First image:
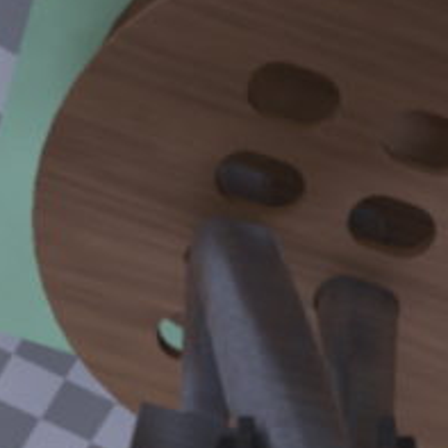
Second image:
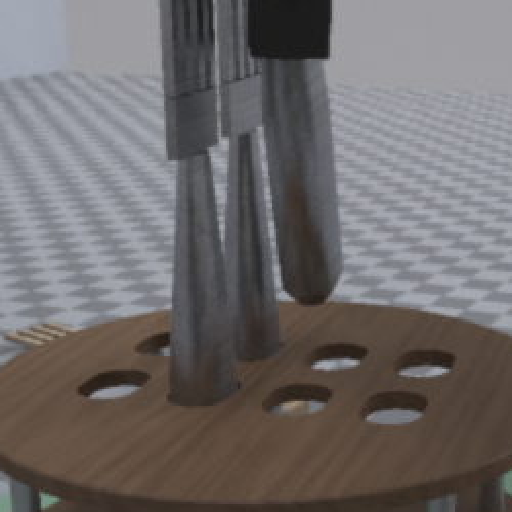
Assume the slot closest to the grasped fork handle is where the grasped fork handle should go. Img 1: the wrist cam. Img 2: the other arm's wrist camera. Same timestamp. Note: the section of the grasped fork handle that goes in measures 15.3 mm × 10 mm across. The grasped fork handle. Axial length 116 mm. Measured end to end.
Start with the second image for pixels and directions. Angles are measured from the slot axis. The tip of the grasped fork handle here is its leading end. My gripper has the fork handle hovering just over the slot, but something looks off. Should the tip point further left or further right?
Further left.
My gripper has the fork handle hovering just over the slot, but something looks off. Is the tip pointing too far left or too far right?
Too far right.
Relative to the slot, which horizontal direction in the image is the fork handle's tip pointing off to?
Right
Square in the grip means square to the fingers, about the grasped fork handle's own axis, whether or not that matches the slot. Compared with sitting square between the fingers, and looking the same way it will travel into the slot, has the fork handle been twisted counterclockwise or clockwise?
clockwise
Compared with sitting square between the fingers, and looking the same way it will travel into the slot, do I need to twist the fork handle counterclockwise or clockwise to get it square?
counterclockwise
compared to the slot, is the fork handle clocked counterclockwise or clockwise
clockwise
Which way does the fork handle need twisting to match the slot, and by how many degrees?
Counterclockwise, 7°
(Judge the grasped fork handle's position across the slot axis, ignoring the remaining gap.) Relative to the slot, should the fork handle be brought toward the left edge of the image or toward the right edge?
It should be brought toward the right edge.
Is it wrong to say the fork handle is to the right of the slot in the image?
Yes
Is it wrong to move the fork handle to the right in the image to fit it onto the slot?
No
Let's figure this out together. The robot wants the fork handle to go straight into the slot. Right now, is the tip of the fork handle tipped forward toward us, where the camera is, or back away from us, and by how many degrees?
Back away from us, 15 degrees.
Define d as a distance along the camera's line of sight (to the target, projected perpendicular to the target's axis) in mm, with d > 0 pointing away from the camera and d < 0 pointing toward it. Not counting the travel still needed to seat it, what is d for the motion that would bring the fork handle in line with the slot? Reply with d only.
-4.0
